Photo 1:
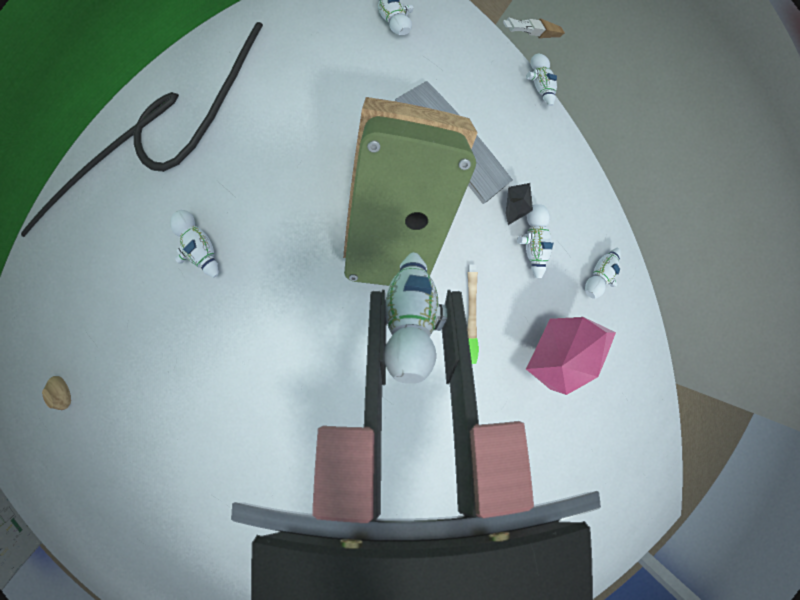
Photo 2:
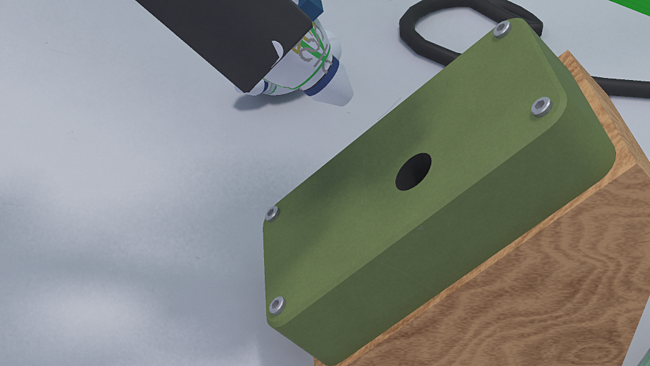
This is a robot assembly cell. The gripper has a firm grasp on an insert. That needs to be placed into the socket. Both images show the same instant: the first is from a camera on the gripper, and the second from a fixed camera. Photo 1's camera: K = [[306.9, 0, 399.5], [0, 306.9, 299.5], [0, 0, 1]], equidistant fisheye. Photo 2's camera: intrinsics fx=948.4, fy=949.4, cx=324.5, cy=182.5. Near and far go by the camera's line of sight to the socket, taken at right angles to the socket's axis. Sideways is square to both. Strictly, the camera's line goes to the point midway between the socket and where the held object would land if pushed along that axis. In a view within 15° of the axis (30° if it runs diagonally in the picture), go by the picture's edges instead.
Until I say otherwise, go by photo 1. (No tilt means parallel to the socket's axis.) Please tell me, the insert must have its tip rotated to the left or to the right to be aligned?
To the left.

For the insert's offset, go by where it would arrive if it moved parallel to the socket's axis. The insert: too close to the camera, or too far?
Too close

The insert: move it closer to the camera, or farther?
Farther

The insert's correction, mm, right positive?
2.2 mm

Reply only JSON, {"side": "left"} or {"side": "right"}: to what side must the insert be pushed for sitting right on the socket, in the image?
{"side": "right"}

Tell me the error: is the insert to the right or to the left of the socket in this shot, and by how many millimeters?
To the left, 2.2 millimeters
